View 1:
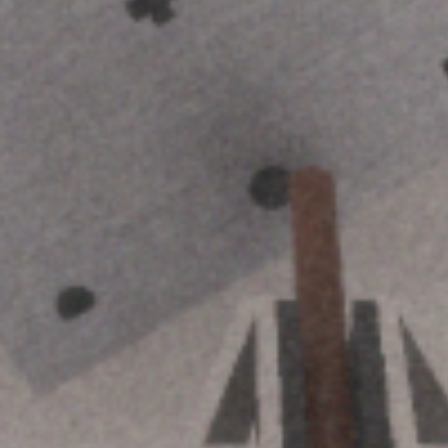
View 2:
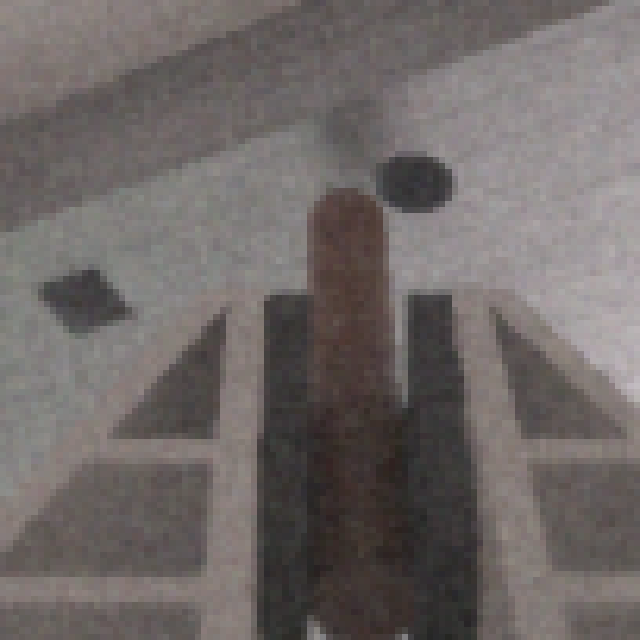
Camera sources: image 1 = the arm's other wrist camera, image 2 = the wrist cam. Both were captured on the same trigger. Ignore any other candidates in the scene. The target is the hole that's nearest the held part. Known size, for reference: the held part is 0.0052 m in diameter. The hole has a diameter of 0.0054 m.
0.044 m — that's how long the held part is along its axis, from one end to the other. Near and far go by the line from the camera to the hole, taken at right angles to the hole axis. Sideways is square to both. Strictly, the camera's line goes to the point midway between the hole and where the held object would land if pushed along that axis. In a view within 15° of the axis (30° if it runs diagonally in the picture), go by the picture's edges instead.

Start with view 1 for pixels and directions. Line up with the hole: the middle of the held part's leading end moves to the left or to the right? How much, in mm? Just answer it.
4.3 mm left
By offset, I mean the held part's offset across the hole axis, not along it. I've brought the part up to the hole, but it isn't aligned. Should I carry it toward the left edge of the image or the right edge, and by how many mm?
The left edge, 4.3 mm
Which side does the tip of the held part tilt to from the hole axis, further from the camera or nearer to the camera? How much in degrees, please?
16 degrees nearer
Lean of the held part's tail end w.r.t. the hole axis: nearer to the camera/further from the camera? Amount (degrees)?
16 degrees further
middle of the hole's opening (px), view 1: [272, 188]
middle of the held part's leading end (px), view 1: [312, 184]
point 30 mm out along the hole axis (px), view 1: [314, 300]
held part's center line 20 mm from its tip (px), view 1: [320, 310]
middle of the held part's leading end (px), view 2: [346, 224]
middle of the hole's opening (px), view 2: [414, 183]
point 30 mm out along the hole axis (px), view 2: [375, 543]
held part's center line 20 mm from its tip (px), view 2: [353, 369]
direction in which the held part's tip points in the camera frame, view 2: [-0.01, -0.41, 0.91]
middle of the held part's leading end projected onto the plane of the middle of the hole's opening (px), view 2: [350, 195]
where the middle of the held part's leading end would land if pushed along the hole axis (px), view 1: [308, 175]
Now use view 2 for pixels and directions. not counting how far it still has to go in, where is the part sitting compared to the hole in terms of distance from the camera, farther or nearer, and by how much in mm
farther, 1.7 mm
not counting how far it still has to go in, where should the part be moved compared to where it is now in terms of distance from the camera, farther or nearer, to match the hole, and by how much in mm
nearer, 1.7 mm
